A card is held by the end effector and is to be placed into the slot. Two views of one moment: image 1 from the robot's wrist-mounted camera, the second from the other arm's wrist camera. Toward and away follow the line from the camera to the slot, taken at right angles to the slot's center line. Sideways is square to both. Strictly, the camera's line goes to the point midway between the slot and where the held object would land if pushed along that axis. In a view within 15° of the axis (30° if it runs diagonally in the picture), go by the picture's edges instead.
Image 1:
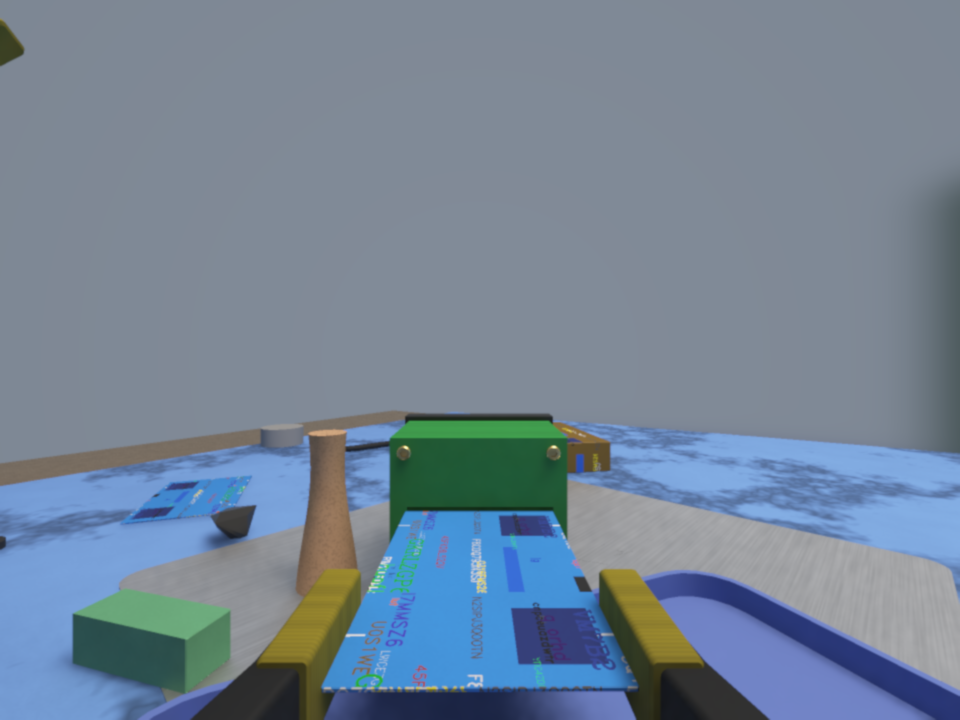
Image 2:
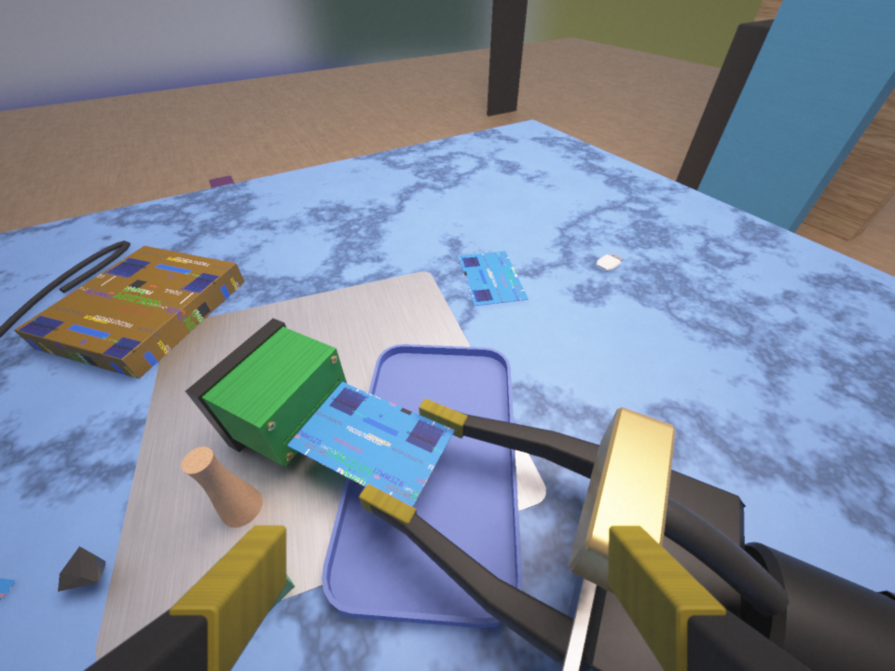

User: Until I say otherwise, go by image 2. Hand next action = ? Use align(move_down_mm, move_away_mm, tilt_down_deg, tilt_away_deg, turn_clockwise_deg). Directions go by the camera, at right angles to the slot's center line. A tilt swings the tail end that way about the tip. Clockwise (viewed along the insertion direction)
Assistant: align(-0.2, 0.1, 0, 0, 0)
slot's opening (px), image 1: [479, 509]
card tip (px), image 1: [479, 512]
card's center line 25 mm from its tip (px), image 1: [479, 540]
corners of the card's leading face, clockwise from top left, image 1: [409, 511], [548, 511], [548, 513], [409, 513]
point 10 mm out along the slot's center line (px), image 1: [479, 519]
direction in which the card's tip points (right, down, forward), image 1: [0.00, 0.00, 1.00]
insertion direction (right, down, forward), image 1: [0.00, 0.00, 1.00]
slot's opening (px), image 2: [313, 409]
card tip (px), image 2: [316, 411]
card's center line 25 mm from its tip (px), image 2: [348, 426]
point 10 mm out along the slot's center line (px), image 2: [325, 415]
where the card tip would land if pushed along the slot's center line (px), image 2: [312, 409]
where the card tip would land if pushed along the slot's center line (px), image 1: [479, 509]
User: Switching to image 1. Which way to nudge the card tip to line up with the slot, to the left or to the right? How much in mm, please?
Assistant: right, 0.2 mm
